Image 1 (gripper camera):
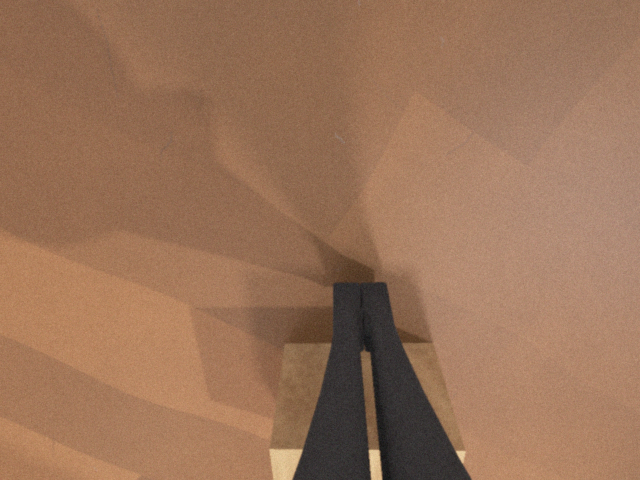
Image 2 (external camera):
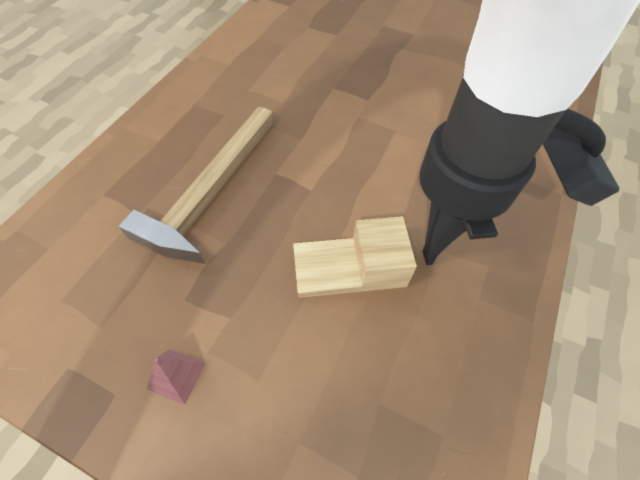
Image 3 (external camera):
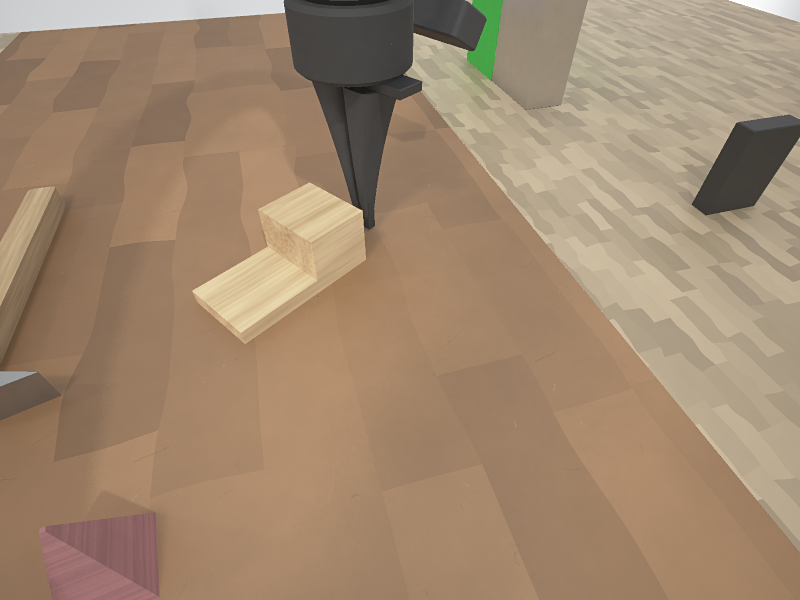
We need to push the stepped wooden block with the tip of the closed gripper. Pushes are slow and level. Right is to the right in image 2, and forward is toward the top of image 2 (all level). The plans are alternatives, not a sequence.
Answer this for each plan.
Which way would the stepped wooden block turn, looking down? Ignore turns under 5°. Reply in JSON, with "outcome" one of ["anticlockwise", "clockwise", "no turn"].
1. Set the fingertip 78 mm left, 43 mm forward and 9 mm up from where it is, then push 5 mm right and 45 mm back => {"outcome": "anticlockwise"}
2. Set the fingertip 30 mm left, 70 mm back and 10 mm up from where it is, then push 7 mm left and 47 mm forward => {"outcome": "anticlockwise"}
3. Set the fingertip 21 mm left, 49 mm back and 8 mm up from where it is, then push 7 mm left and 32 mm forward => {"outcome": "anticlockwise"}
